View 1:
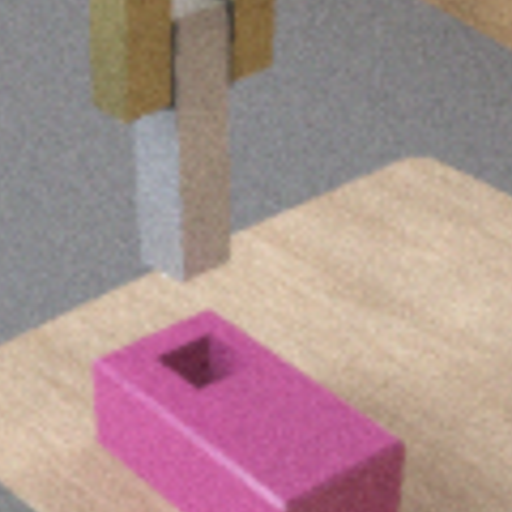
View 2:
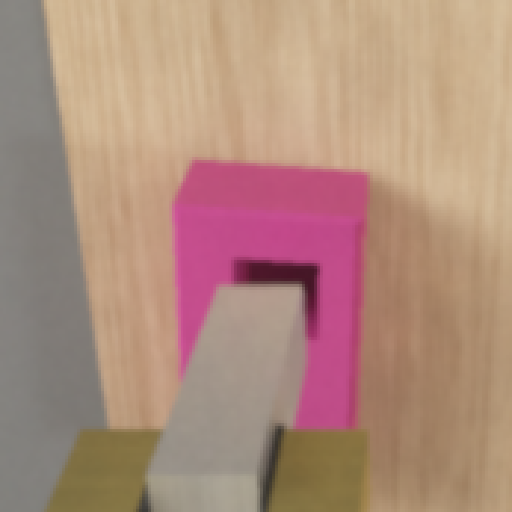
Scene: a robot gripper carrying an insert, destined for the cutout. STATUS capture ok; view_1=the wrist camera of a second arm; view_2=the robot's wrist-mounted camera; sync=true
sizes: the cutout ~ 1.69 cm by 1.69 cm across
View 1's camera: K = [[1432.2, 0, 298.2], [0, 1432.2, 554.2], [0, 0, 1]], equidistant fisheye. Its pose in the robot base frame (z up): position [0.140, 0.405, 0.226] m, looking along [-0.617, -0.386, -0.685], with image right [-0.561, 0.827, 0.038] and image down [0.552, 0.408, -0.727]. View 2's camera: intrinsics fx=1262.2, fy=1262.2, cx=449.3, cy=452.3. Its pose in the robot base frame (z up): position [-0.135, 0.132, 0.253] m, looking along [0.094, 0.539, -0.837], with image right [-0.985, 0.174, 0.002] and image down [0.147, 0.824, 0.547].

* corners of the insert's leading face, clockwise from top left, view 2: (218, 285), (302, 285), (307, 360), (226, 361)
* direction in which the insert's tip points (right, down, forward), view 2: [-0.01, -0.51, 0.86]
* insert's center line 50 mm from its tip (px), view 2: (221, 468)
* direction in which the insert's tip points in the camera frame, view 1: [-0.01, 0.75, 0.66]

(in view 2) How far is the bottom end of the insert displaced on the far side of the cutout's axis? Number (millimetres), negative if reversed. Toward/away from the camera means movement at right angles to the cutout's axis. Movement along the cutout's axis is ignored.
-7.3

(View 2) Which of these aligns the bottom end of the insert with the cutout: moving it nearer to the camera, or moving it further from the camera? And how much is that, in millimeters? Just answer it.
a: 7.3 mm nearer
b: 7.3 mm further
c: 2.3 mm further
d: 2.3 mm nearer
b
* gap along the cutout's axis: 24.4 mm

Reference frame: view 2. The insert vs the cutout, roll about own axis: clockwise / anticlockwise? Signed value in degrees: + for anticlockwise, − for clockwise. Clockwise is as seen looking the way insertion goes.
4.4
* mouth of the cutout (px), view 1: (204, 360)
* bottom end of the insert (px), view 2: (263, 324)
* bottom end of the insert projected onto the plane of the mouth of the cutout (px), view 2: (278, 266)
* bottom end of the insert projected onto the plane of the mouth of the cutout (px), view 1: (186, 346)

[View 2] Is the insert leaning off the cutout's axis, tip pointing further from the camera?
yes
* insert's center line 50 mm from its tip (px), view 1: (178, 61)

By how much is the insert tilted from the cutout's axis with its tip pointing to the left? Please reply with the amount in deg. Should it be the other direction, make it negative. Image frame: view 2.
-0.6
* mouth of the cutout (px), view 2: (275, 300)
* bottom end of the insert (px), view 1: (186, 260)
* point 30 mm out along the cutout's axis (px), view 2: (256, 374)
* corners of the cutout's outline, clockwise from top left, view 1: (154, 357), (209, 332), (254, 363), (198, 390)
